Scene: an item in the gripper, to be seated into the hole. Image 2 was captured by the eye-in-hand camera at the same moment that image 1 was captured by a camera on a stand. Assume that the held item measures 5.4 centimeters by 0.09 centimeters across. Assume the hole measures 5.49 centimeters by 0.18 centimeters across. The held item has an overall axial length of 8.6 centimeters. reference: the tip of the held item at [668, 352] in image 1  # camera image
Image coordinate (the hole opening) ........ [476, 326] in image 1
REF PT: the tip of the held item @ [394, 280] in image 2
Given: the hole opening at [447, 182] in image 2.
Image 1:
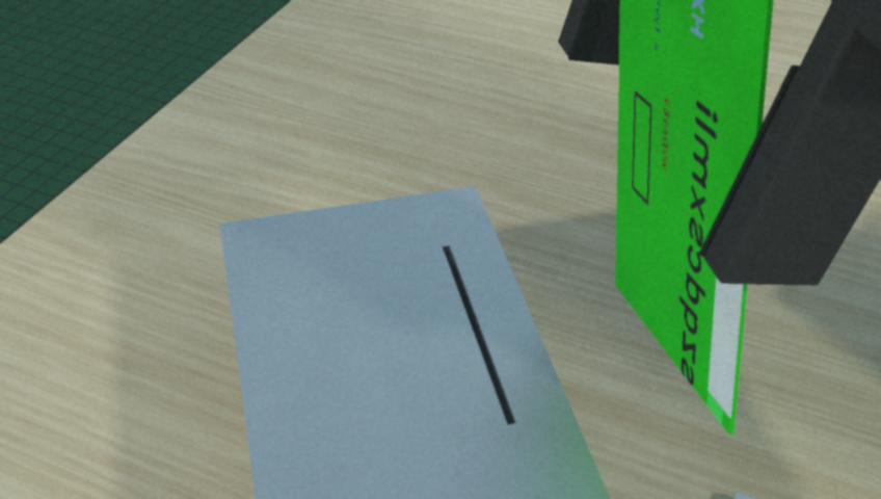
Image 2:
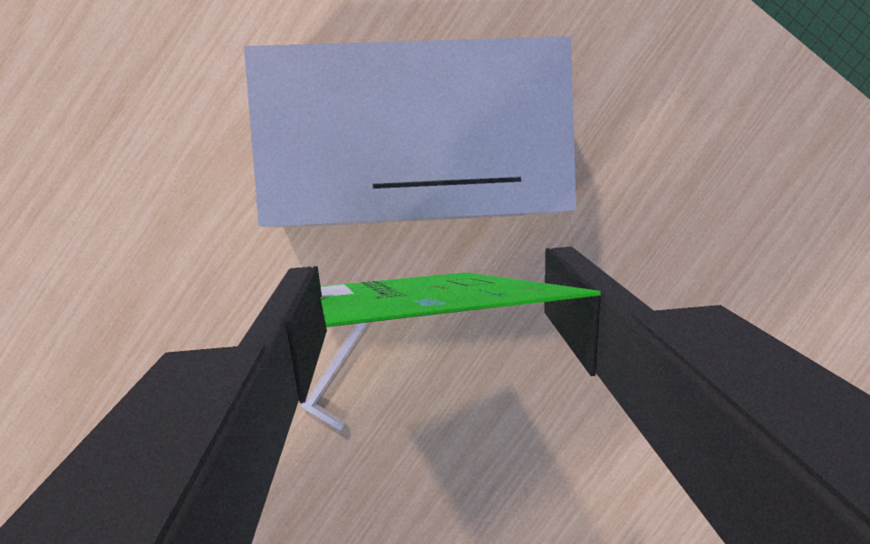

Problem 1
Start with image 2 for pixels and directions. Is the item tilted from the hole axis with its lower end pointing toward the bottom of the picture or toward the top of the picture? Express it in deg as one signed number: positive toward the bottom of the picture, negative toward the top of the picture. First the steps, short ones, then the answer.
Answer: Lower end at [394, 280]
50 mm back along its center line: [428, 291]
If it were straight, that would be at [390, 298]
The difference has a component of 6.1 px toward the top of the picture
At about 3.86 px/mm, that's 6.1 / 3.86 = 1.6 mm
Its top leans asin(1.6 / 50) = 2° that way, so its lower end points toward the bottom of the picture
Answer: 2
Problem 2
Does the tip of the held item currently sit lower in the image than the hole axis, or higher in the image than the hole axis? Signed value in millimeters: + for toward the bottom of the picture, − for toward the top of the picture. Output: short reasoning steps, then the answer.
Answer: Lower end at [394, 280], hole at [447, 182]
Gap along the axis ≈ 5.3 mm
Pushed straight in, it lands at [395, 278]
Its miss has a component of 96.3 px toward the bottom of the picture
Scale that way ≈ 2.72 px/mm
Offset = 96.3 / 2.72 = 35.4 mm
Answer: 35.4
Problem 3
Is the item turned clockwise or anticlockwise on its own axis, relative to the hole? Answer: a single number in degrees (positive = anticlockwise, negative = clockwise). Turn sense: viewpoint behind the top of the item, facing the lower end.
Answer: 1
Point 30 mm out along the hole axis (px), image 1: [479, 217]
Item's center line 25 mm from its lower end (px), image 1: [673, 245]
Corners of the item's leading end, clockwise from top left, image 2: [321, 285], [462, 272], [462, 274], [322, 288]
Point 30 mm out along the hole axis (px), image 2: [456, 172]
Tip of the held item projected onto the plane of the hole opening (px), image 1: [664, 370]
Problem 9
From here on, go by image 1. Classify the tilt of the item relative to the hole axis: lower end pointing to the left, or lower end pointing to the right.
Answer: Right
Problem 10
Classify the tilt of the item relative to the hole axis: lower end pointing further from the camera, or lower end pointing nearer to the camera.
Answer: Nearer
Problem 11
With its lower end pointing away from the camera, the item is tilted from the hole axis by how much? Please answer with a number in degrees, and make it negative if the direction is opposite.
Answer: -10
